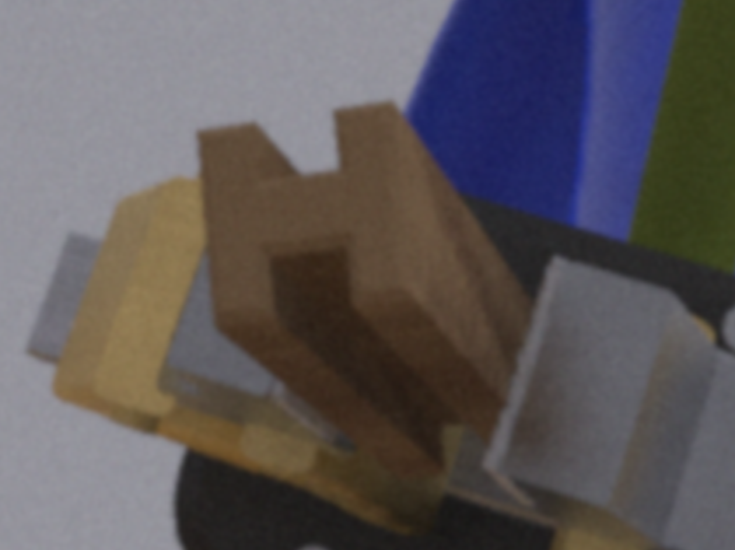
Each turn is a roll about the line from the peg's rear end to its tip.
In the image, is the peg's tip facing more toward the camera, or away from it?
toward
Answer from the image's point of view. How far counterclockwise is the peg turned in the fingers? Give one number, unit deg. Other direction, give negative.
25
